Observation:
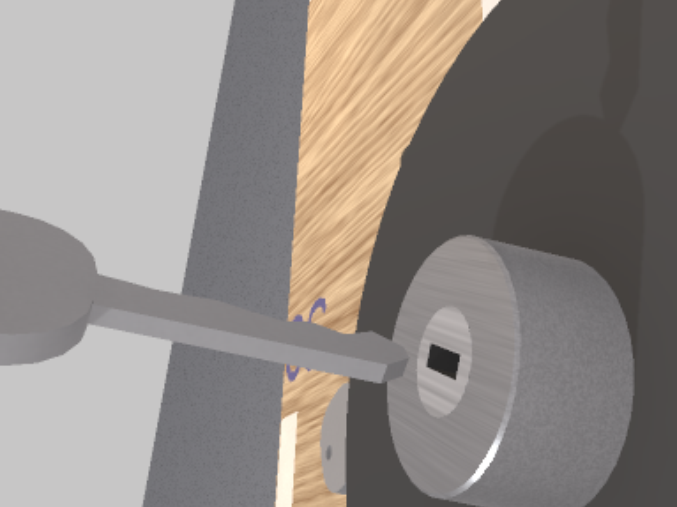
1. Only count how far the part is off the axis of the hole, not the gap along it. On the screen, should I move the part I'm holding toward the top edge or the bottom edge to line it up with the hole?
top

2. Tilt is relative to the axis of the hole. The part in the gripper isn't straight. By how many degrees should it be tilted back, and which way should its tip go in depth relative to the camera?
3°, tip away from the camera

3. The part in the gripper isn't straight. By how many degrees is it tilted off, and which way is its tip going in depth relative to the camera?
3°, tip toward the camera

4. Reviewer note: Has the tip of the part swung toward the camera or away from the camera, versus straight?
The tip has swung 3° toward the camera.

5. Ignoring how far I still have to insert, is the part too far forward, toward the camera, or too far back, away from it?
It's too far forward.

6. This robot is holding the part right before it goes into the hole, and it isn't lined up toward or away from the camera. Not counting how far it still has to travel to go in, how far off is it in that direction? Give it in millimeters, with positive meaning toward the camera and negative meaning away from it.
+9.4 mm

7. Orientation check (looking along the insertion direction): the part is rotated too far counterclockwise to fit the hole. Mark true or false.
False
